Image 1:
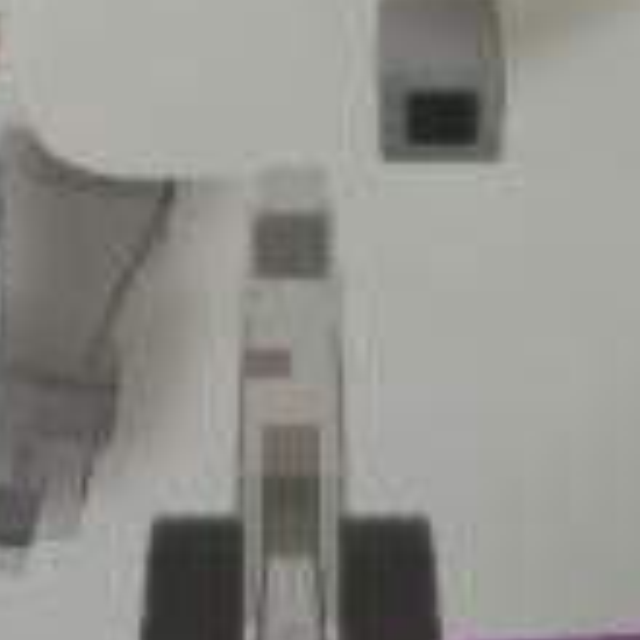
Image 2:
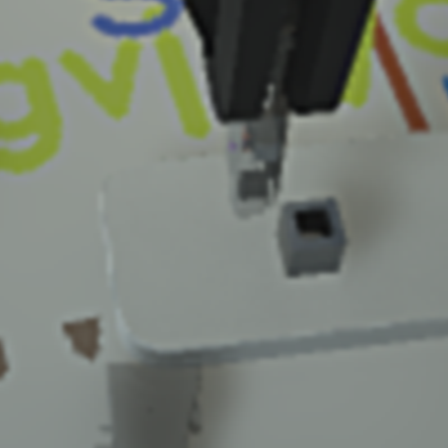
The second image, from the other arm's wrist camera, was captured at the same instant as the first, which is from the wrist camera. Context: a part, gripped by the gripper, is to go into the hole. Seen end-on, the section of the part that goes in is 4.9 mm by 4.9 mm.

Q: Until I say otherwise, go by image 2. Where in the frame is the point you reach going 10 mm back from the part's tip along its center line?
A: (252,163)
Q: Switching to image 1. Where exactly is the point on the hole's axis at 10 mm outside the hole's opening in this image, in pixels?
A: (452,231)
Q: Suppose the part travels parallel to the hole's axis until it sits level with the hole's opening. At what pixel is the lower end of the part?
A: (291,115)
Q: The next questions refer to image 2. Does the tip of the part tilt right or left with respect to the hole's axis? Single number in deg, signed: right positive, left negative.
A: 1
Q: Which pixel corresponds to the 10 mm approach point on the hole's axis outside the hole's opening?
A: (321,186)
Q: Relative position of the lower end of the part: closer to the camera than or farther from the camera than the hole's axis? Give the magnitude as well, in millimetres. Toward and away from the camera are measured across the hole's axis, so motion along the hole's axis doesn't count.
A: 3.4 mm closer
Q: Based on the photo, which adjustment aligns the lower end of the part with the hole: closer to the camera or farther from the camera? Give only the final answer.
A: Farther
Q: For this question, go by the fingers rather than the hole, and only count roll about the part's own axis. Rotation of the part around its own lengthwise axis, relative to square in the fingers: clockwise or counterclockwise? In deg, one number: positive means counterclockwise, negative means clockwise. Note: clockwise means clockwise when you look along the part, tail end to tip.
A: 0
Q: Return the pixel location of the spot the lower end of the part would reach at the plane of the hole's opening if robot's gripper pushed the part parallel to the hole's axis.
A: (244,230)
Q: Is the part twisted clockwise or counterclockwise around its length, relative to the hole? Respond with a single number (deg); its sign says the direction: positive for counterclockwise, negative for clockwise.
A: 0
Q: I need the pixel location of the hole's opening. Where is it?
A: (313,223)
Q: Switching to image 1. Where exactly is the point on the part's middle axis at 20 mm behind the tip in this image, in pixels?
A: (291,441)
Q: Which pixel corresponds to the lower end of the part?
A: (291,188)
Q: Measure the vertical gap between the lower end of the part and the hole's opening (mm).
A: 6.6
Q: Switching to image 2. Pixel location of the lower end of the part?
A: (247,205)
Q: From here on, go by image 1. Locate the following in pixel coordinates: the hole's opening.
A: (442,117)
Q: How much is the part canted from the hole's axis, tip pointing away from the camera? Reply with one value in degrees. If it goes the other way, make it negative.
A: 4
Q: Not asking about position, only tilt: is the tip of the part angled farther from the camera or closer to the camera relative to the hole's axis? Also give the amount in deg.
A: 4° farther
